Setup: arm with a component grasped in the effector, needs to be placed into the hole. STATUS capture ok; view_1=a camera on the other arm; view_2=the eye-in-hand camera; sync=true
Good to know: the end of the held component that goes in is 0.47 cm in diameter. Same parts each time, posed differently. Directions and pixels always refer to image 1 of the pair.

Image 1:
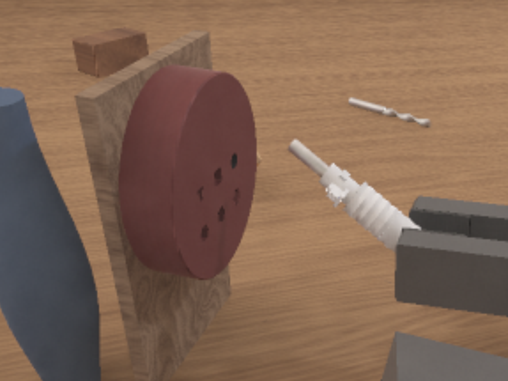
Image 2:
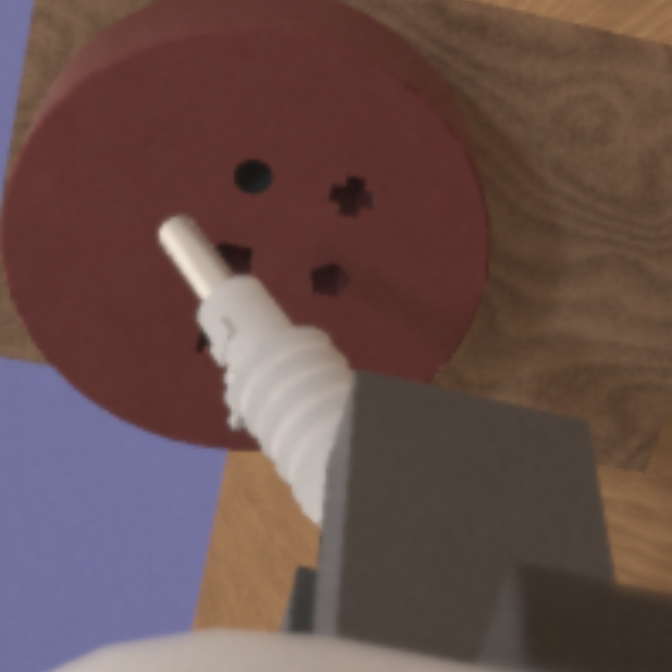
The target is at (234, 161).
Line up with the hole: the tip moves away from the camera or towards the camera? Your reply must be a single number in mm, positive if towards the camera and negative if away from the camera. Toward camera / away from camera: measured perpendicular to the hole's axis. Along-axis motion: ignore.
-2

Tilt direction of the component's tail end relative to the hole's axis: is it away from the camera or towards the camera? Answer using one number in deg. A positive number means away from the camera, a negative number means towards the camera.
11

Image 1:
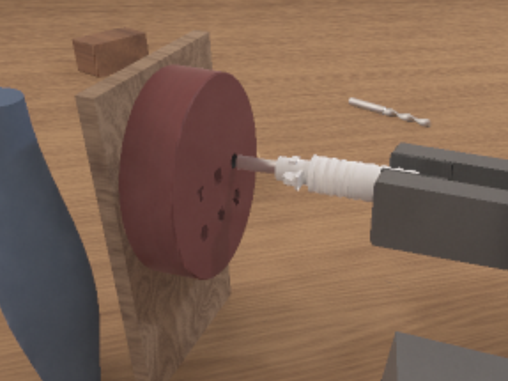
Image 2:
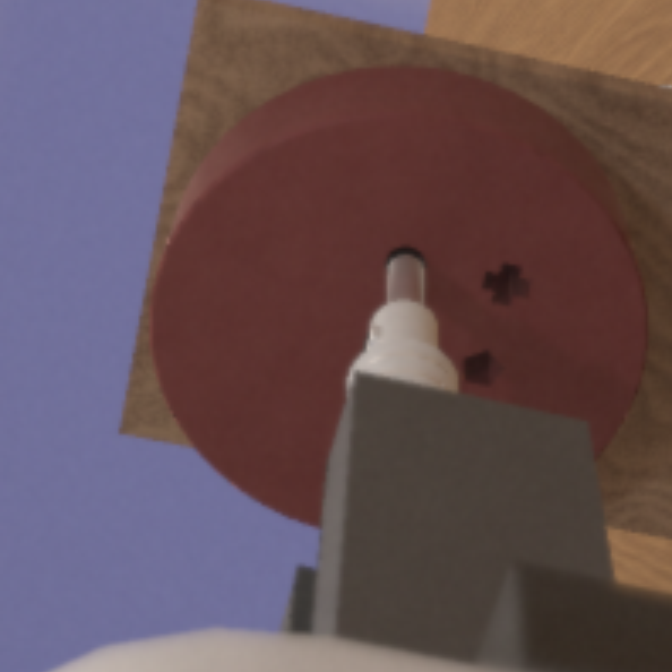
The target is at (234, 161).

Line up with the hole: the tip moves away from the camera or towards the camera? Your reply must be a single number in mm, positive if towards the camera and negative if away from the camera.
0

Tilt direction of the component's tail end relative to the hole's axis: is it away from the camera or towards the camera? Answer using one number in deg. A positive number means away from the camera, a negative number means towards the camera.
0
